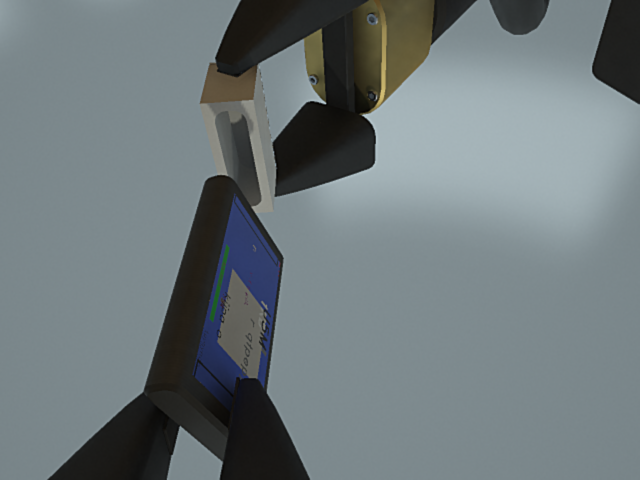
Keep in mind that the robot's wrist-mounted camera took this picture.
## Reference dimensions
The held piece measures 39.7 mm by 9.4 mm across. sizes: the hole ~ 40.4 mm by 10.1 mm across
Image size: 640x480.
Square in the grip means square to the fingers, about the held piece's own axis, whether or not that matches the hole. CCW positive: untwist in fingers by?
-20°

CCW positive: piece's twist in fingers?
+20°

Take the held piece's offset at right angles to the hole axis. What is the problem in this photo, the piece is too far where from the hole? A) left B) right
B

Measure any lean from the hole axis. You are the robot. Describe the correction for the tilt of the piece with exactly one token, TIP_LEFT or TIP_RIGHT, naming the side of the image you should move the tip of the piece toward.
TIP_LEFT

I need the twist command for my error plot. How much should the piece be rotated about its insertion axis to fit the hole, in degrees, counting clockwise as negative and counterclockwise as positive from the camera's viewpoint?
-17°

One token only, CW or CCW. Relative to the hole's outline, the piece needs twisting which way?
CW

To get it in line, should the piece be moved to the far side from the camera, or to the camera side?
To the far side from the camera, 0.9 mm.

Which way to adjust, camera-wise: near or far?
Far.

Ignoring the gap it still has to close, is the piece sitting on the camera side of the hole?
Yes
